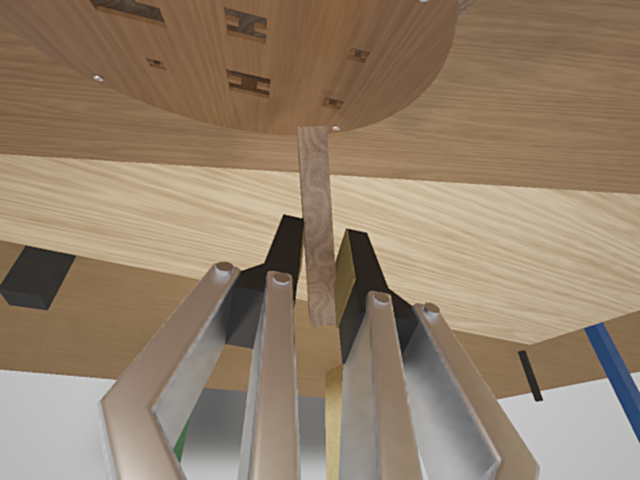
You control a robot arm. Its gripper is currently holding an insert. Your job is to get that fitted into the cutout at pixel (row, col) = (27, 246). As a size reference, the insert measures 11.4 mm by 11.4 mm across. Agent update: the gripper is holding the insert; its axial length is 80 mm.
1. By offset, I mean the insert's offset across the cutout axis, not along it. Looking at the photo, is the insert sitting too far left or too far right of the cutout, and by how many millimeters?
Too far right, 28 mm
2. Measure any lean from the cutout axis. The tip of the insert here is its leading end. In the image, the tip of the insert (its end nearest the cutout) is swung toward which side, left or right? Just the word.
left
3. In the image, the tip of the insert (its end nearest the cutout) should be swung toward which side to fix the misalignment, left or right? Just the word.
right
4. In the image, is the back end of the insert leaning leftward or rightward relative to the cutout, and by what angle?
Rightward, 12°
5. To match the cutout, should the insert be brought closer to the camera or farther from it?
Closer
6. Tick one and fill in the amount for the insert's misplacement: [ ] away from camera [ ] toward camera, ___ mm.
Away from camera, 23 mm
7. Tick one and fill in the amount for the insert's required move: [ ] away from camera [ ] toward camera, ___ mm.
Toward camera, 23 mm
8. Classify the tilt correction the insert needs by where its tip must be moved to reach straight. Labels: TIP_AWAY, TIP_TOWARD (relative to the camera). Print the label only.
TIP_AWAY
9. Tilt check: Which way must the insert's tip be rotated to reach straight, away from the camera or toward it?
The tip must be rotated 4° away from the camera.
